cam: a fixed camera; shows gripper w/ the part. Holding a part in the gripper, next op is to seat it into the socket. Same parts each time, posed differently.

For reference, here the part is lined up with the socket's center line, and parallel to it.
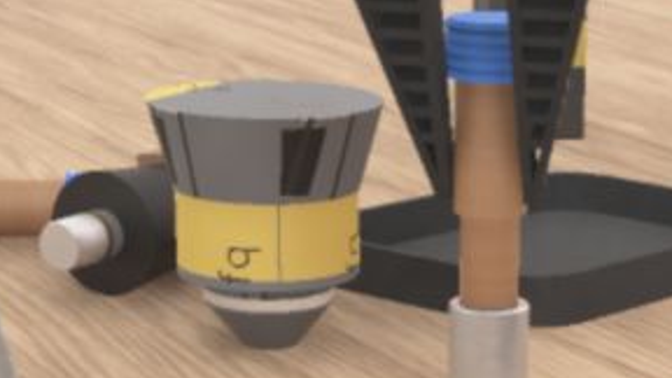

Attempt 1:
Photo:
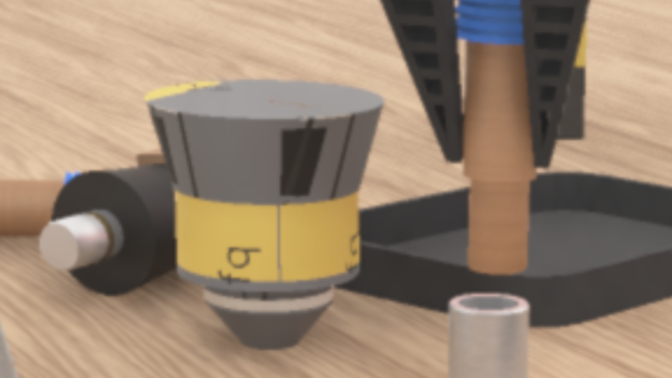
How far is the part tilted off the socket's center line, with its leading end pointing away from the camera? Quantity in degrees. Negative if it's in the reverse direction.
0
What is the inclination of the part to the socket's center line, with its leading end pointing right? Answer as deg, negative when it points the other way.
-1
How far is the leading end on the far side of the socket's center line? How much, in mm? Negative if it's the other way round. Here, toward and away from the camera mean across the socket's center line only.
-4.1
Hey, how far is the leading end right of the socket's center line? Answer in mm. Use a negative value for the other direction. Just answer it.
1.8
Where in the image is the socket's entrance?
[488, 303]
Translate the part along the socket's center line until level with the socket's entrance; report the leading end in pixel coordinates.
[496, 307]
